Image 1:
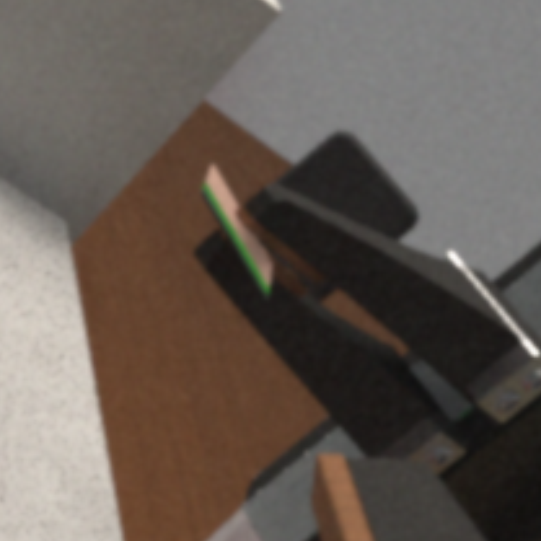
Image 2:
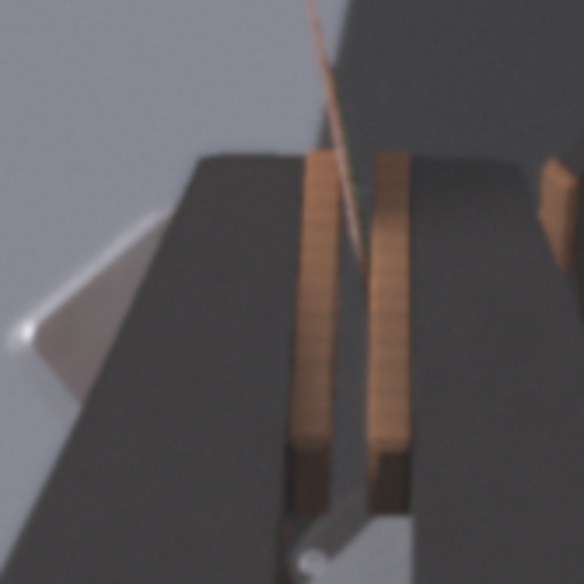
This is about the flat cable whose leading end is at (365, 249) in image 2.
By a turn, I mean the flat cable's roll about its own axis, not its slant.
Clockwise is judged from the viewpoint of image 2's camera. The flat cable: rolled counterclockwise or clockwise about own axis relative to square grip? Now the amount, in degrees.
Counterclockwise, 12°
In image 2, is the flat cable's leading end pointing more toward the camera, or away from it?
Away
